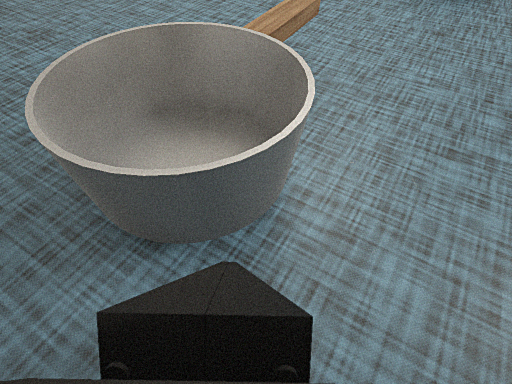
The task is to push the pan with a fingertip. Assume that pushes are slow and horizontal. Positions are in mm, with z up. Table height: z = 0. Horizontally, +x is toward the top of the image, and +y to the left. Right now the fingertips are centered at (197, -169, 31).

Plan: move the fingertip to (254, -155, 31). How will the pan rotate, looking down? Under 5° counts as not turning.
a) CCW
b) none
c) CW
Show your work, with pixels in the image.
The push goes from (228, 278) to (207, 179).
In the image, it goes mostly up.
The center of mass is at (193, 130). Projected to the push's height, it's at (192, 121).
The push's line passes through the center of mass.
Pushing up, through the center of mass, slides it with almost no turn.
Answer: b

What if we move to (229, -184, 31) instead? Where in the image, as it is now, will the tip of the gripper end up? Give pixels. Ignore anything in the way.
(263, 217)

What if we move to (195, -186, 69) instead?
(275, 232)

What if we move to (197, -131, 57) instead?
(116, 245)

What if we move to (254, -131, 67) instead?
(145, 124)
